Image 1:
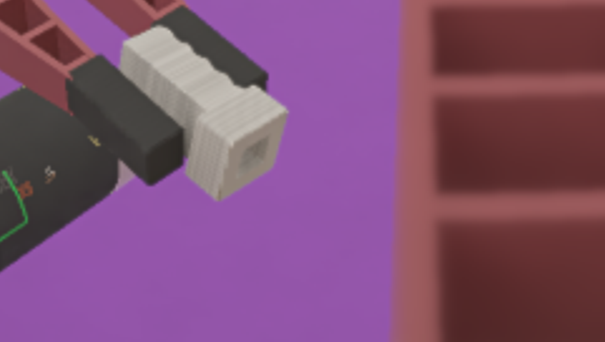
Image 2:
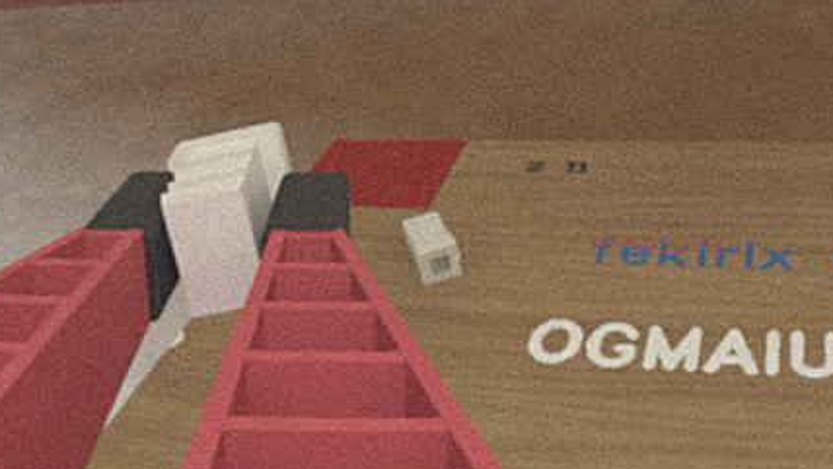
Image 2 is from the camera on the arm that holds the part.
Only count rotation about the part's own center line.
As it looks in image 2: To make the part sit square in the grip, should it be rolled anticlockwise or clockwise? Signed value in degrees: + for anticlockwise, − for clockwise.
-12

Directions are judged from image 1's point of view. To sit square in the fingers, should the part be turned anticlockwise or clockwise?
Anticlockwise

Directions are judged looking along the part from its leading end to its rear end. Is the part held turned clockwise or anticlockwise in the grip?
Clockwise

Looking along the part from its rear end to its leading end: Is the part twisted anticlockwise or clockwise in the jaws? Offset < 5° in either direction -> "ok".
Anticlockwise
